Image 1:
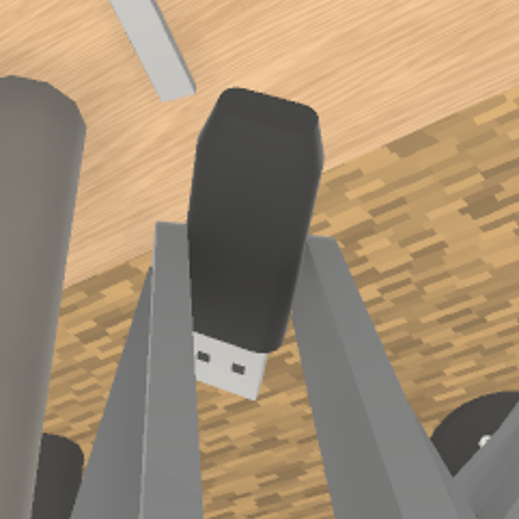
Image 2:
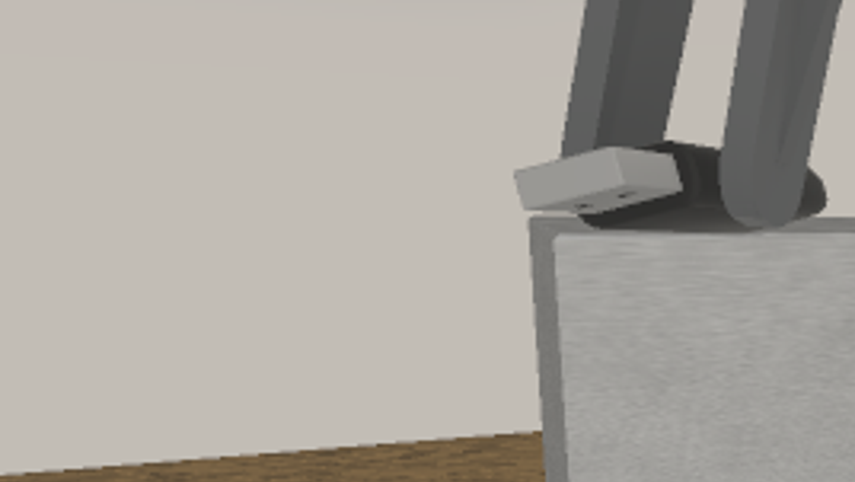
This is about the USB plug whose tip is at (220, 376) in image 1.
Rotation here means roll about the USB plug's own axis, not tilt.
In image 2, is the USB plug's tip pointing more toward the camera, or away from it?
Toward
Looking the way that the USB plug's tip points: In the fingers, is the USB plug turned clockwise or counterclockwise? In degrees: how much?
18° clockwise
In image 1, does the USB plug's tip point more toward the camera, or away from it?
Away
